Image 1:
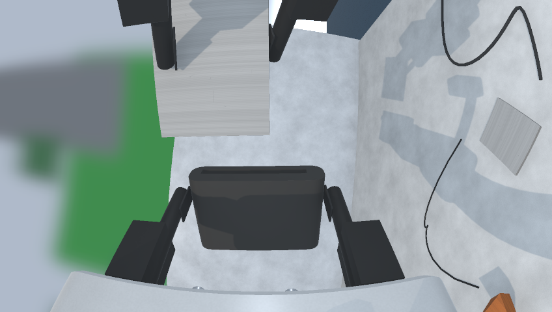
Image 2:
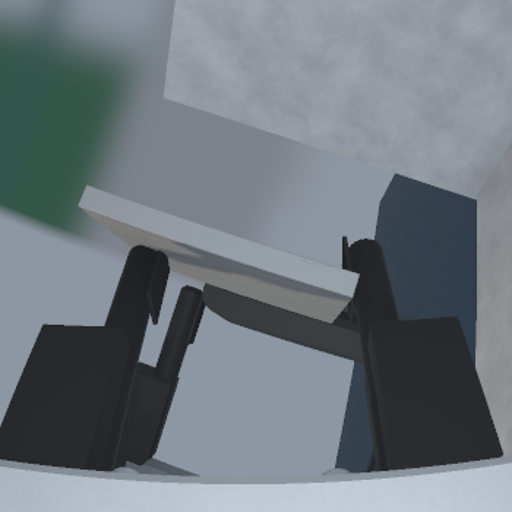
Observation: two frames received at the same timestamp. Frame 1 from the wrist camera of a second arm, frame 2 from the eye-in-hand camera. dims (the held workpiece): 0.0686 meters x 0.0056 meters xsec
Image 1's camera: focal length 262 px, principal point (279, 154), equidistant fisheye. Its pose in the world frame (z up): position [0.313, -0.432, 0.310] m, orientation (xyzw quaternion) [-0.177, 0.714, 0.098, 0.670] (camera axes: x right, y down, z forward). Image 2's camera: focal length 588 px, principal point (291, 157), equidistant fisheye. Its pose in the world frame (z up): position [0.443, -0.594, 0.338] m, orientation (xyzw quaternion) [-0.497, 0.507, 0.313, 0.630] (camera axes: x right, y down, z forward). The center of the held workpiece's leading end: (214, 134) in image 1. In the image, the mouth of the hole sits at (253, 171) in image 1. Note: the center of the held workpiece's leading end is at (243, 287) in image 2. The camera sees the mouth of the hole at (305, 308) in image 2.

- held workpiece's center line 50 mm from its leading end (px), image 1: (208, 52)
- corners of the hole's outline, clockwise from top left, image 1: (202, 169), (305, 168), (307, 172), (200, 173)
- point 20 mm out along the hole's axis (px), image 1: (252, 142)
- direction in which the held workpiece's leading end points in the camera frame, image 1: [0.00, 0.92, 0.38]
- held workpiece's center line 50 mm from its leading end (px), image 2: (228, 264)
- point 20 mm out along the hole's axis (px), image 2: (305, 303)
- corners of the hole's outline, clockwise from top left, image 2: (227, 275), (388, 324), (384, 339), (221, 289)
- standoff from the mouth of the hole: 26 mm
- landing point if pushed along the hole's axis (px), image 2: (249, 296)
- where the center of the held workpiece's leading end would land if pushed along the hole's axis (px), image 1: (217, 173)
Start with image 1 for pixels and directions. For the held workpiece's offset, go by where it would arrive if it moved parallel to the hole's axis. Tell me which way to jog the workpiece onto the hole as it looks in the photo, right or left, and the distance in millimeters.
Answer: Right, 23 millimeters
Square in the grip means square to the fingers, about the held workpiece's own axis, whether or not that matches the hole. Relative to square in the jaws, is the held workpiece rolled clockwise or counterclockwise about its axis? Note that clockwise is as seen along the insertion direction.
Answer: clockwise
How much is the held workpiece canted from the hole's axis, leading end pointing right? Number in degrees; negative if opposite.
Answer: 0
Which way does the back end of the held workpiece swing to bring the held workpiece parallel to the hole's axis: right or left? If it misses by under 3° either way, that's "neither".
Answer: neither
